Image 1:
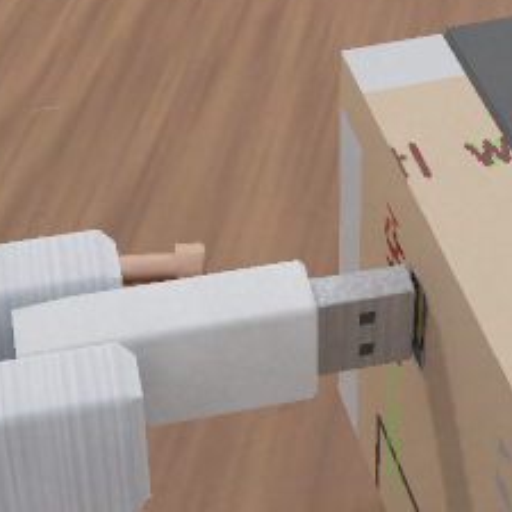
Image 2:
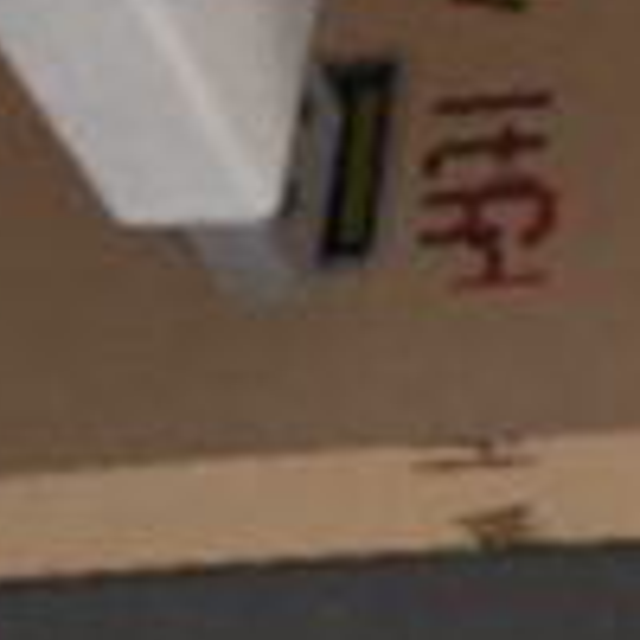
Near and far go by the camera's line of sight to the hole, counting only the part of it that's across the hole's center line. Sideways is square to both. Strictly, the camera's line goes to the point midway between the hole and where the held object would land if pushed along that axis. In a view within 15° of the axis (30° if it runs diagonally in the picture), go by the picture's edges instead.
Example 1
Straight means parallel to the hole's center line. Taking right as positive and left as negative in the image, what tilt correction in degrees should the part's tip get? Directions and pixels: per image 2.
2.9°
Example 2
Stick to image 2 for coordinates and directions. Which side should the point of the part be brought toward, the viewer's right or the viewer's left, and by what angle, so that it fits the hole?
The viewer's right, 2.9°
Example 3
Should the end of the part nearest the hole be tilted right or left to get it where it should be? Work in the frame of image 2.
right
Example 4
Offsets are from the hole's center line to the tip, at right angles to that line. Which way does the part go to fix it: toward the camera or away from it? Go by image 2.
Away from the camera, 2.0 mm.
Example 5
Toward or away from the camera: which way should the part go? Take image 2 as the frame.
Away from the camera
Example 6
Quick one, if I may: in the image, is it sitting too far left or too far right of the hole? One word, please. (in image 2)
left
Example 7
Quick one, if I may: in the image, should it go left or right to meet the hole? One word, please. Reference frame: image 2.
right
